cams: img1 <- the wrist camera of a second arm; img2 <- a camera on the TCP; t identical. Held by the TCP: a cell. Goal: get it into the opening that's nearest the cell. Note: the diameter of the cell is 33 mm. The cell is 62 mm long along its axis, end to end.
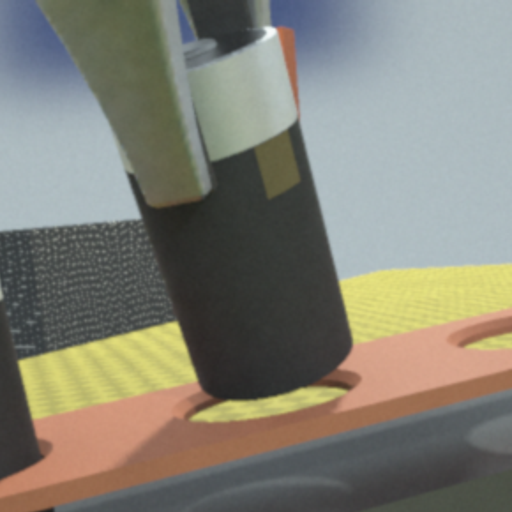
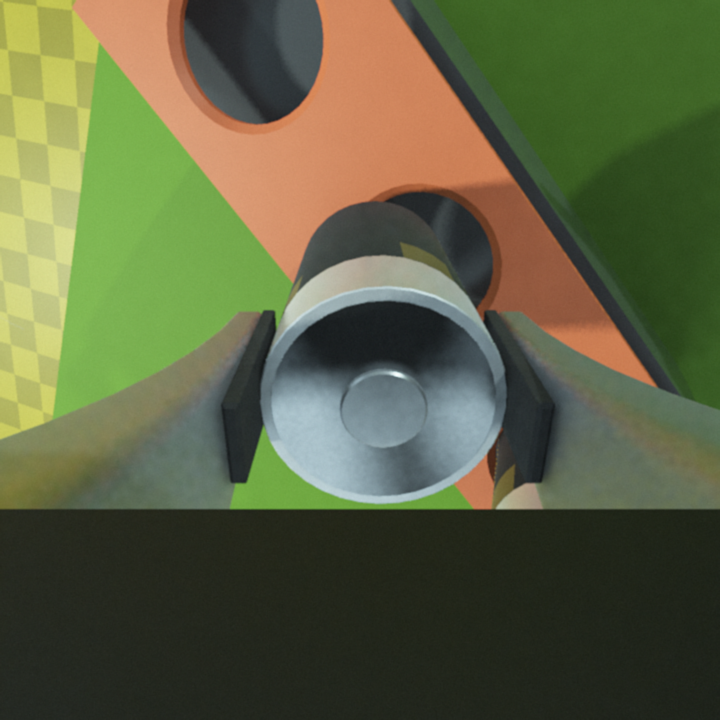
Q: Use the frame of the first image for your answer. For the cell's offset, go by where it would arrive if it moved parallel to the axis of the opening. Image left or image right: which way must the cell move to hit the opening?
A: Image left
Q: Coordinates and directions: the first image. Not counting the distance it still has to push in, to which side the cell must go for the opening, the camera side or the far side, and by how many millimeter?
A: To the camera side, 9.1 mm.
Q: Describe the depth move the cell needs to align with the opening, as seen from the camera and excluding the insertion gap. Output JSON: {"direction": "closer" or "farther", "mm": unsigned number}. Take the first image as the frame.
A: {"direction": "closer", "mm": 9.1}
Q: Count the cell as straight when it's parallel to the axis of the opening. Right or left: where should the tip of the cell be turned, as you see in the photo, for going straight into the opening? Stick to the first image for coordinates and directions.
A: left
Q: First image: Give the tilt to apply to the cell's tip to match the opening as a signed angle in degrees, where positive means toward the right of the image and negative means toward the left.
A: -6°
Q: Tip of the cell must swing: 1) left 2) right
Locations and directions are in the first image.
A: 1
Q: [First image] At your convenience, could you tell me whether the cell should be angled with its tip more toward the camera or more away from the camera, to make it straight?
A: Toward
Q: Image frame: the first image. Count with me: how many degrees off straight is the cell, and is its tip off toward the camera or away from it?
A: 15 degrees, away from the camera.
